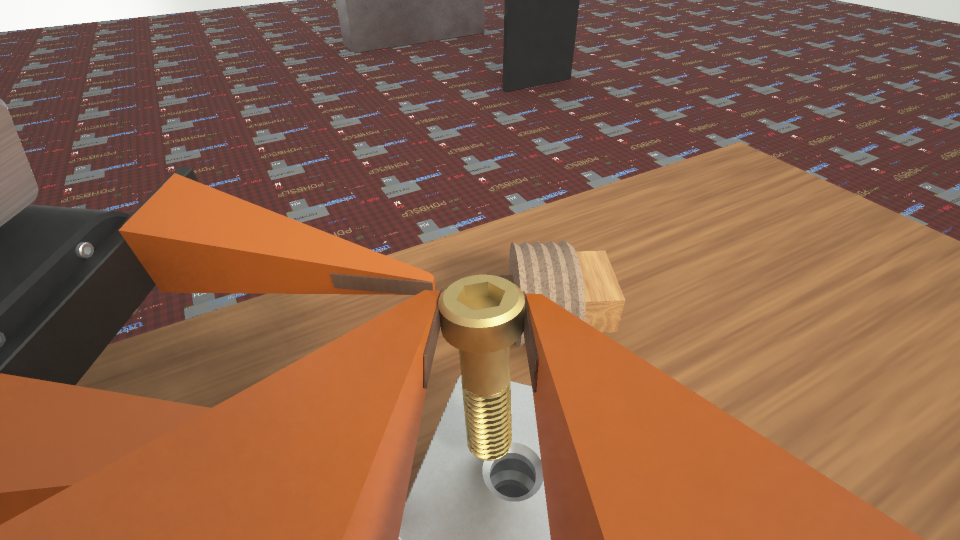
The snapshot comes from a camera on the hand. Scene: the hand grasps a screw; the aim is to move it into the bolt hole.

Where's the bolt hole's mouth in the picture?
[513, 470]
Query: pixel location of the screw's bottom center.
[489, 442]
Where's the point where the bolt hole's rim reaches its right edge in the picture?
[536, 472]
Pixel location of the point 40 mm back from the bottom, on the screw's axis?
[482, 326]
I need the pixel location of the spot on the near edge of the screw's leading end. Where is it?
[488, 461]
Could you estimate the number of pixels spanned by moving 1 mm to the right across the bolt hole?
3.7
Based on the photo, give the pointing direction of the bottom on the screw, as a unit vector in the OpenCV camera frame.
[0.05, 0.84, 0.54]
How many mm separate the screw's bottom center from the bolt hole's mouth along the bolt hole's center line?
7.7 mm
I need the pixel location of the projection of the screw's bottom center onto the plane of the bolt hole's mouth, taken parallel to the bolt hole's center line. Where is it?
[489, 457]
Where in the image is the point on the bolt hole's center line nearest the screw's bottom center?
[514, 455]
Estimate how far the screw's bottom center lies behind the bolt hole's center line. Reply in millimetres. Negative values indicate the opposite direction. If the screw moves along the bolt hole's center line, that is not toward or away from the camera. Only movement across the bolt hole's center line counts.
3.2
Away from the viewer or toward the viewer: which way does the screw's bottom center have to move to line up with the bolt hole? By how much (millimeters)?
toward, 3.2 mm
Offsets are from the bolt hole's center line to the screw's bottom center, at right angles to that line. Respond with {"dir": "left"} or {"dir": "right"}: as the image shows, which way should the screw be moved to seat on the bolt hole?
{"dir": "right"}
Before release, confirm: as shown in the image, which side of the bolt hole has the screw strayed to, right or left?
Left
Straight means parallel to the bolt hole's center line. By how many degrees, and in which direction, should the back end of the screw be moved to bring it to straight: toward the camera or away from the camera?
7°, toward the camera
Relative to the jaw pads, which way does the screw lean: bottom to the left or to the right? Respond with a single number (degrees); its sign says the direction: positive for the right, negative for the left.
4
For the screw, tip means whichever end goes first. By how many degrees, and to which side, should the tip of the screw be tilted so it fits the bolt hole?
3° to the left
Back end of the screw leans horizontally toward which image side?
Left
